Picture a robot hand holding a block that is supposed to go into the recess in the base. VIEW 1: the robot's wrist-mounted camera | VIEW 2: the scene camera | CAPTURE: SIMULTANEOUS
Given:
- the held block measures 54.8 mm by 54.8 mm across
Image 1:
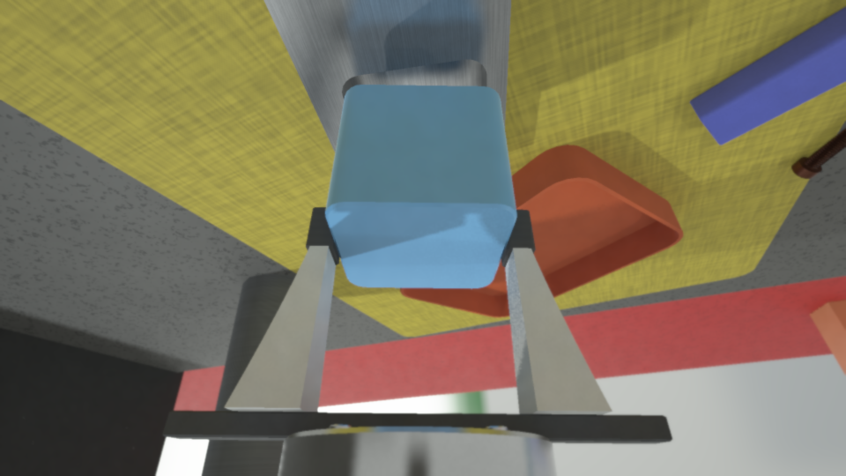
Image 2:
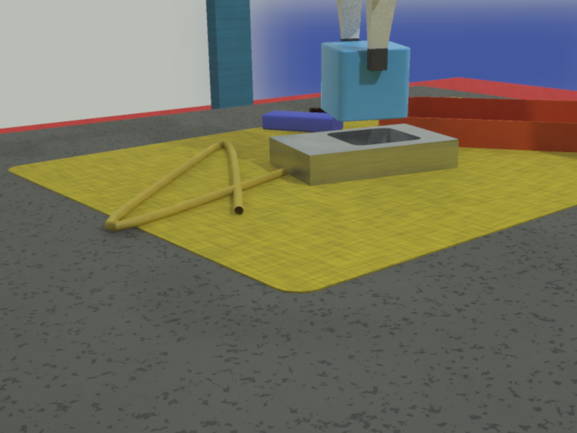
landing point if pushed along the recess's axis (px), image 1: (420, 110)
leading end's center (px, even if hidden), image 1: (422, 142)
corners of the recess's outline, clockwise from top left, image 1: (335, 78), (487, 56), (487, 162), (372, 176)
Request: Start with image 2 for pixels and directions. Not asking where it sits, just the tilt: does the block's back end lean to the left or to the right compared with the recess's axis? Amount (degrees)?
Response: 1° right
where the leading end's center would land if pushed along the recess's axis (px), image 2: (363, 136)
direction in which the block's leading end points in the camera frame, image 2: [0.01, 0.95, 0.32]
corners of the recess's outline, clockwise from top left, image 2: (323, 133), (387, 127), (425, 138), (356, 146)
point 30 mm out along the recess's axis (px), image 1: (423, 178)
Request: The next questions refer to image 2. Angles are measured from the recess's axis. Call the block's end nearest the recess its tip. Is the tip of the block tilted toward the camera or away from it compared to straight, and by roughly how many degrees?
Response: Away from the camera, 3°
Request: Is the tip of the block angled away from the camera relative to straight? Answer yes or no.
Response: yes
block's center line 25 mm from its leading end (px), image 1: (421, 192)
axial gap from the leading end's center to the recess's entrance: 18.6 mm
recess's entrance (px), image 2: (373, 136)
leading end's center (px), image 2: (363, 112)
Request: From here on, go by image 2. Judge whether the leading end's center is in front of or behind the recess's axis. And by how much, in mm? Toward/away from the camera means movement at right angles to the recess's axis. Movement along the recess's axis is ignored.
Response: 3.0 mm in front
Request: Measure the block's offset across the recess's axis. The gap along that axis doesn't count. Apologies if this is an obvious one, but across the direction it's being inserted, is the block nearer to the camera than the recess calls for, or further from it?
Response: nearer
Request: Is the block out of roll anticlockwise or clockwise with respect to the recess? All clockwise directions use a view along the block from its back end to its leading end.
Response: clockwise
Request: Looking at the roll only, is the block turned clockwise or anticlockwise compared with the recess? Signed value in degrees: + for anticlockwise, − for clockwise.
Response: -9
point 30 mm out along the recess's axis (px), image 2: (373, 97)
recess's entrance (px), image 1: (420, 125)
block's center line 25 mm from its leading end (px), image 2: (363, 79)
